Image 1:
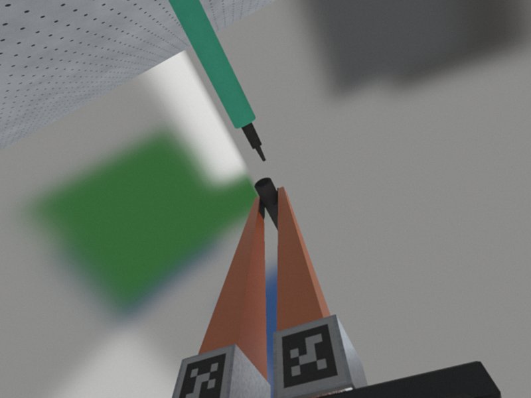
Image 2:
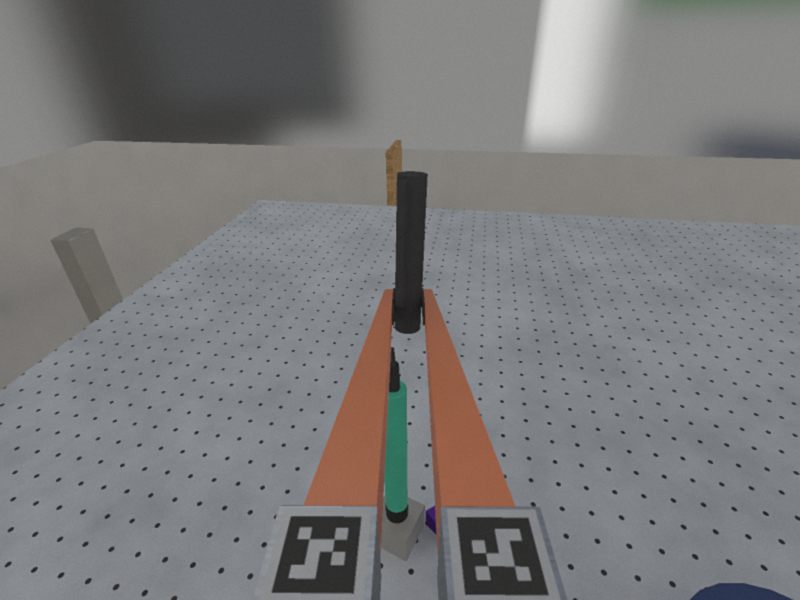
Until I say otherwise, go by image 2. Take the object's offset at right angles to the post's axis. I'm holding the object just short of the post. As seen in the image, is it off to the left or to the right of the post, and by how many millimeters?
To the right, 6 mm
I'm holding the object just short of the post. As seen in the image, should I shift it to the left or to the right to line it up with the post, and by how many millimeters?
To the left, 6 mm
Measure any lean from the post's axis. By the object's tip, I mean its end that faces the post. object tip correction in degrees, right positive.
2
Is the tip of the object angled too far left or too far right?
Too far left
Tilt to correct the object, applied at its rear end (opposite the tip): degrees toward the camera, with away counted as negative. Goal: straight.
6°
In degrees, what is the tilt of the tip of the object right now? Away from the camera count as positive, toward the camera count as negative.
-6°
